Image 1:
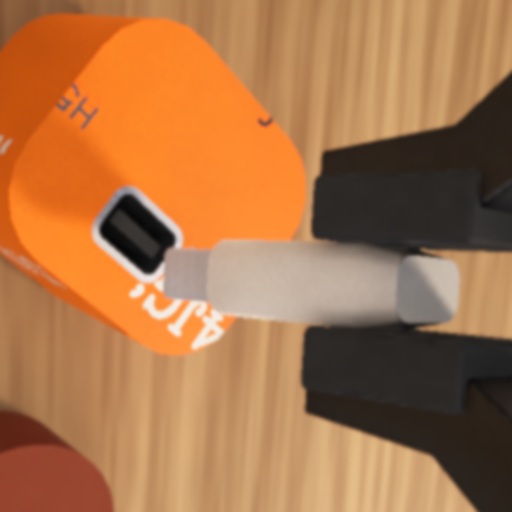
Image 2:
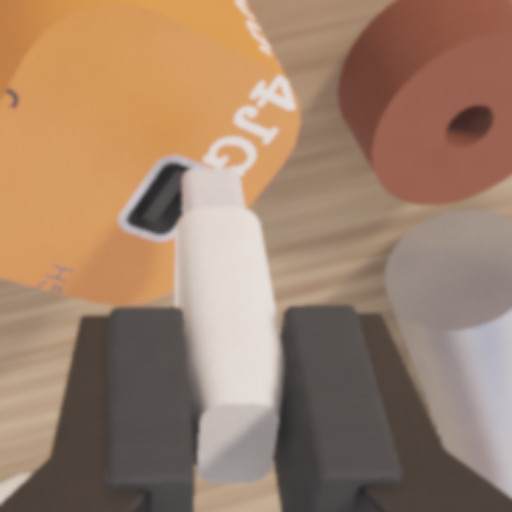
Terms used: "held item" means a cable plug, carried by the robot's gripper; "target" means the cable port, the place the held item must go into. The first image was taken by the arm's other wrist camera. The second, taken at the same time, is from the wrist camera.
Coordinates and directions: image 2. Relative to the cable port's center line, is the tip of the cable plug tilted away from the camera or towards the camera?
away

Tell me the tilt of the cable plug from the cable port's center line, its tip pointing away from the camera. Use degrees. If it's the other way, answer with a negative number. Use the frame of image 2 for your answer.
+10

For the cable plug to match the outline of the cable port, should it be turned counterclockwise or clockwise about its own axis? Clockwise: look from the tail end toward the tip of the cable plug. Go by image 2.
clockwise

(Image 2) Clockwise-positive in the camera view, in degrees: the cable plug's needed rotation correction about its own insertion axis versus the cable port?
31°

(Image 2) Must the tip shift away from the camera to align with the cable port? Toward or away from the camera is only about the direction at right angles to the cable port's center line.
yes
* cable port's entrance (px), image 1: (138, 235)
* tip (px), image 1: (194, 274)
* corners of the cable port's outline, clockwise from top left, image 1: (126, 188), (180, 238), (150, 280), (93, 231)
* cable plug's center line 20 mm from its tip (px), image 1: (293, 281)
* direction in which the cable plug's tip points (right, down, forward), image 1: [-0.71, -0.07, 0.70]
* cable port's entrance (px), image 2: (167, 200)
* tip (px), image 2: (209, 206)
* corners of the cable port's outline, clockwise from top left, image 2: (167, 158), (213, 176), (166, 238), (121, 223)
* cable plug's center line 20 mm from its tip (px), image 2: (220, 303)
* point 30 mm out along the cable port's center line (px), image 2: (220, 358)
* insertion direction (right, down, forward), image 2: [-0.23, -0.76, 0.61]
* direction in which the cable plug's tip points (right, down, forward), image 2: [-0.05, -0.69, 0.72]
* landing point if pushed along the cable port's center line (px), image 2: (194, 167)
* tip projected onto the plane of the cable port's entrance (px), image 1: (164, 262)

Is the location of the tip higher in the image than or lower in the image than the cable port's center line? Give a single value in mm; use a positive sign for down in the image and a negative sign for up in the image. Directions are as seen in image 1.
+2.3

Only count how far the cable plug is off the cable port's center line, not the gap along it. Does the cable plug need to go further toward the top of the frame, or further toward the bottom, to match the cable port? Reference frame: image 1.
Further toward the top
